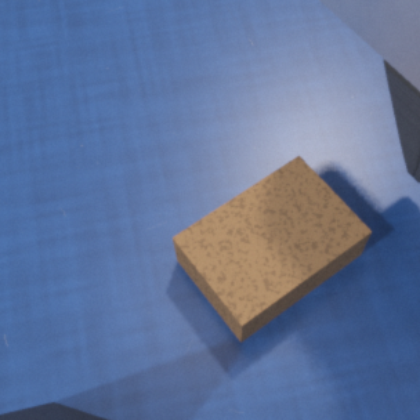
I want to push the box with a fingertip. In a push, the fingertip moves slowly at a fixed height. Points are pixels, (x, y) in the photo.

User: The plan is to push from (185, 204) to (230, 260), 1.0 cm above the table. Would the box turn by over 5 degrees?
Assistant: Yes.

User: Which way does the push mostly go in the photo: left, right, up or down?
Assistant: down
